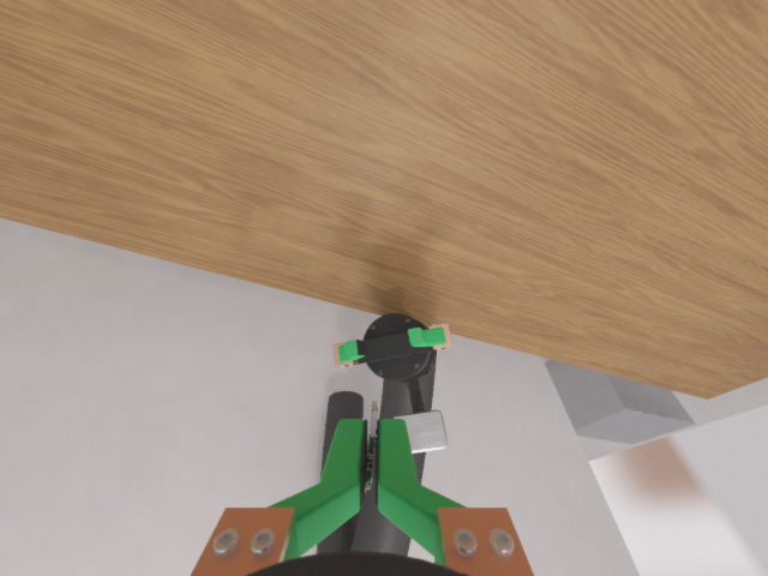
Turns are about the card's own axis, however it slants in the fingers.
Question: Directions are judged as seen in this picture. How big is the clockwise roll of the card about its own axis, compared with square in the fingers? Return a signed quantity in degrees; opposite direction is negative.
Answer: 6

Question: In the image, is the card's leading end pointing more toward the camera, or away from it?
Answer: away

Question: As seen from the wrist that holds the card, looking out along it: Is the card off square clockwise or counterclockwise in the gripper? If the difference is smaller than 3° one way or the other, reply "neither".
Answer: clockwise

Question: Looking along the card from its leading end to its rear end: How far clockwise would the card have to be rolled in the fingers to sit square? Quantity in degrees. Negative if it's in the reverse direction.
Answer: 6

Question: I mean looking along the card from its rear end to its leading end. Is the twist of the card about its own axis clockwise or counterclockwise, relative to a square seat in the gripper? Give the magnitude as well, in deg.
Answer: clockwise, 6°
